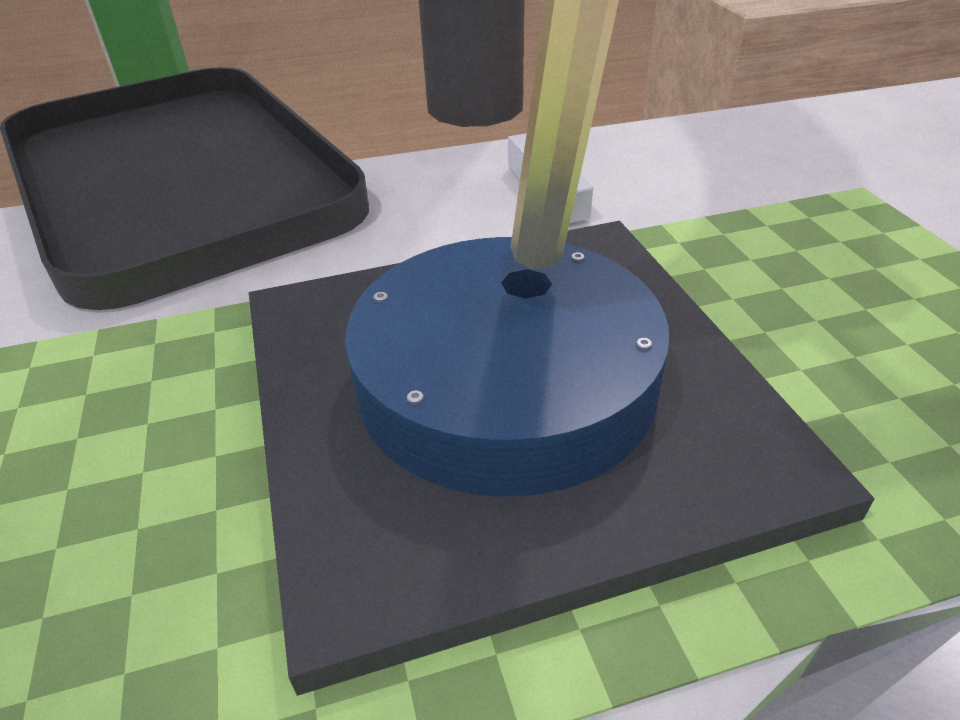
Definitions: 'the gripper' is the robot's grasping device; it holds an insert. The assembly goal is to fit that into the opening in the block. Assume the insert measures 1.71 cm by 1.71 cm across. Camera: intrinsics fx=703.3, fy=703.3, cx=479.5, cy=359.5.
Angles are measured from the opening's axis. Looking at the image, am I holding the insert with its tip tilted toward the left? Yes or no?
Yes

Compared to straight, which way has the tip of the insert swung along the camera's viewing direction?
Away from the camera

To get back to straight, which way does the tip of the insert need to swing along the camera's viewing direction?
Toward the camera

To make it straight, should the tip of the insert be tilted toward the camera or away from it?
The tip should be tilted 9.7° toward the camera.

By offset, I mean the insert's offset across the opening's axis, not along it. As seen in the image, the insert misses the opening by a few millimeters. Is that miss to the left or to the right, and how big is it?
To the right, 3.1 mm

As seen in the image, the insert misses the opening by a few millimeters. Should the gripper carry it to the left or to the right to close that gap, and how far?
To the left, 3.1 mm

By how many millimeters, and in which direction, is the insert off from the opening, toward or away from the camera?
1.2 mm away from the camera

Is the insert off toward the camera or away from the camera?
away from the camera

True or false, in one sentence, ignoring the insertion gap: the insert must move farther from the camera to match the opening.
False, it must not move farther from the camera.
